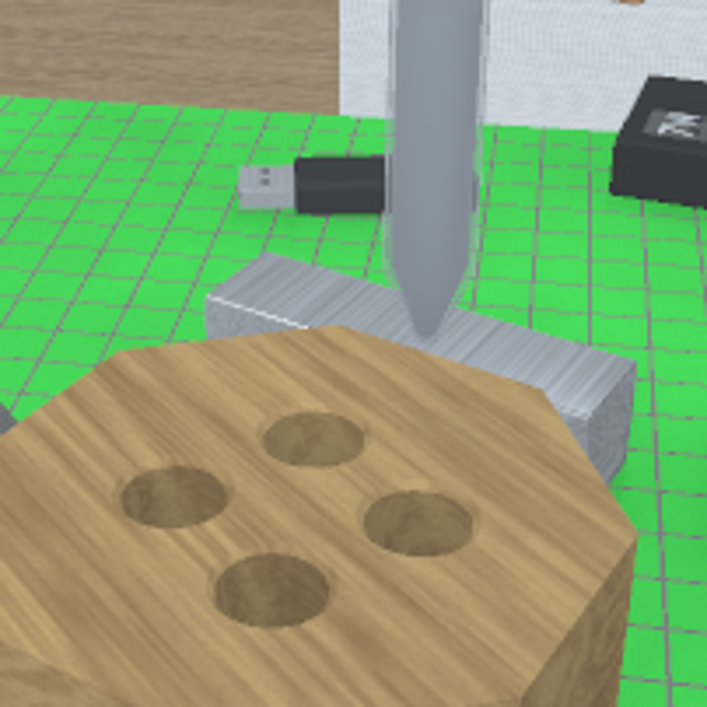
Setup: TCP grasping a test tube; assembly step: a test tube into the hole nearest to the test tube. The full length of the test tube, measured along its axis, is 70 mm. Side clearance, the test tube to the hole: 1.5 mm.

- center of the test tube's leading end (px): [426, 338]
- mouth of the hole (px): [418, 516]
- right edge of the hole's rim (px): [473, 520]
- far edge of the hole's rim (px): [419, 484]
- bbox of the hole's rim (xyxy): [363, 484, 473, 551]
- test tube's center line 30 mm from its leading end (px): [436, 89]
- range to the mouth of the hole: 19.6 cm
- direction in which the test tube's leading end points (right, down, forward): [0.02, 0.88, 0.48]
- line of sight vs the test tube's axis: 59°
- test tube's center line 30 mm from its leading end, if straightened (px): [436, 89]
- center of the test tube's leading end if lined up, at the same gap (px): [426, 338]
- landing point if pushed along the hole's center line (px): [418, 516]
